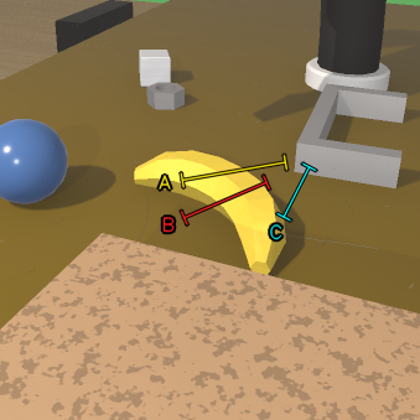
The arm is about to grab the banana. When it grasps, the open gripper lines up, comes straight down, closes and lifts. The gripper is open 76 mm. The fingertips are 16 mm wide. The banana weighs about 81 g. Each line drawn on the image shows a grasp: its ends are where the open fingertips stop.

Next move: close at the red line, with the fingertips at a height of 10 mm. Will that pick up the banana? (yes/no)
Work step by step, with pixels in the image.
Open fingertips: (184, 217) and (266, 182)
Way in: clear.
The fingers overlap it by 19 mm from their tips.
Width at the pads: 35 mm
Once gripped, the pads press on it about 5° from head-on.
Weight: about 81 g
Center of mass: (221, 194), 8 mm horizontally from the middle of where it's gripped
The pads can hold that.
Answer: yes
